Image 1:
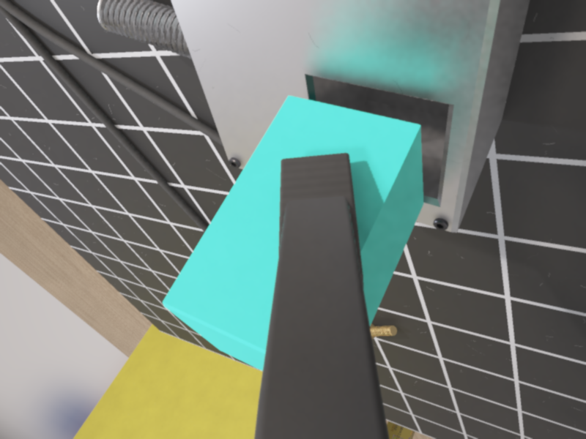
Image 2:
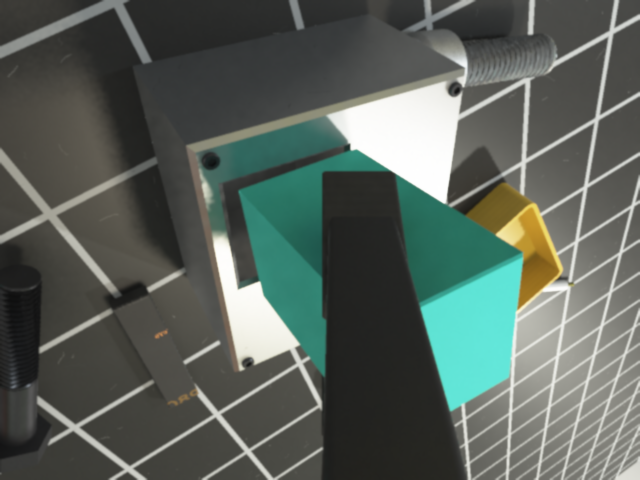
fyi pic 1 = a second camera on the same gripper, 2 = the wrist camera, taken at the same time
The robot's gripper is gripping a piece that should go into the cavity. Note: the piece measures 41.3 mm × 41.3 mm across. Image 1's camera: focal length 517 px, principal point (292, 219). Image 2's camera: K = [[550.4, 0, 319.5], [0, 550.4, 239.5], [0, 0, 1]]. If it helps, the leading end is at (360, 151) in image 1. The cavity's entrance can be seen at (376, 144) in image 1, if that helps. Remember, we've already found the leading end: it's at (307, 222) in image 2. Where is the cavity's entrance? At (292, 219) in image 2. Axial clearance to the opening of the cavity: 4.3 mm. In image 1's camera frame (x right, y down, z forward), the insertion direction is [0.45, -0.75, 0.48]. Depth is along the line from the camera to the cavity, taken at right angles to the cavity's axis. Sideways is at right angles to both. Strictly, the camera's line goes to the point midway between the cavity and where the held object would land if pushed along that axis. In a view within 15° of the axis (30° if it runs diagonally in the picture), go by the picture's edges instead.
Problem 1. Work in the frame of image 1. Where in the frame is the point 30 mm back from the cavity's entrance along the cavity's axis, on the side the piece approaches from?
(337, 214)
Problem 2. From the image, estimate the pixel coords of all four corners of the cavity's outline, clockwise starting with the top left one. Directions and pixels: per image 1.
(310, 79), (447, 108), (435, 202), (323, 171)
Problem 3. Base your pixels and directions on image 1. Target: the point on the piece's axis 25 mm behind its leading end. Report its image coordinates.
(327, 215)
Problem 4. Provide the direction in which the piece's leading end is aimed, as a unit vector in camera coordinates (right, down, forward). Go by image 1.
[0.45, -0.82, 0.36]
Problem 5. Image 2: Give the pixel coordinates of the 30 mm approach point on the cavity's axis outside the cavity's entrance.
(336, 274)
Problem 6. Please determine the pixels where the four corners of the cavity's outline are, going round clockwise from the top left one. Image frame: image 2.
(224, 186), (346, 148), (345, 245), (241, 285)
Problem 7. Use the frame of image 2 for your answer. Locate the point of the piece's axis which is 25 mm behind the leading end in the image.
(346, 259)
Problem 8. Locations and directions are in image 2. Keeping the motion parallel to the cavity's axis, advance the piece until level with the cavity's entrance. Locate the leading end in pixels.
(301, 215)
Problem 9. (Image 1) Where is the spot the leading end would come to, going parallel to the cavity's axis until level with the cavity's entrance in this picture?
(365, 141)
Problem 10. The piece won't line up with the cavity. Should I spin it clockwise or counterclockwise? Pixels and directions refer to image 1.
Spin it 1.5° clockwise.
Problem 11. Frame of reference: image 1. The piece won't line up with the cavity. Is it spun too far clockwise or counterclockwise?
It's spun 1.5° too far counterclockwise.
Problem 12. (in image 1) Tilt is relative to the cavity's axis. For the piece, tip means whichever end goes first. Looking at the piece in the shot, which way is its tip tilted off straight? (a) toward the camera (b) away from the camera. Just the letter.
a
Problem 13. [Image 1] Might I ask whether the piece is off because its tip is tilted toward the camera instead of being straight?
Yes
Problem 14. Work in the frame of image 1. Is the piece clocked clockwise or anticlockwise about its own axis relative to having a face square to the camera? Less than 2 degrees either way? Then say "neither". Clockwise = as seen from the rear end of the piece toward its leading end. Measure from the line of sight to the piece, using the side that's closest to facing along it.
anticlockwise
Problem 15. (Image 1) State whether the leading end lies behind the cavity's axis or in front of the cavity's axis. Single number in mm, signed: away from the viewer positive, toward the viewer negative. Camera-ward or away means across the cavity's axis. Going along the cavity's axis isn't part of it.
1.4
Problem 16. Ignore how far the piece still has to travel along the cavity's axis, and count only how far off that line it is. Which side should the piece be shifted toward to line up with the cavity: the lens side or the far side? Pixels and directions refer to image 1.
the lens side
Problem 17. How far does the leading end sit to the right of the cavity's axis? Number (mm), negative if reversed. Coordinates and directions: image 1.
-3.4
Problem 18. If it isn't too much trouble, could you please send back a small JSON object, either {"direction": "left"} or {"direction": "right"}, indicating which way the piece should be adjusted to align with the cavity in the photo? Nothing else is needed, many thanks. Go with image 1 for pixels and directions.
{"direction": "right"}
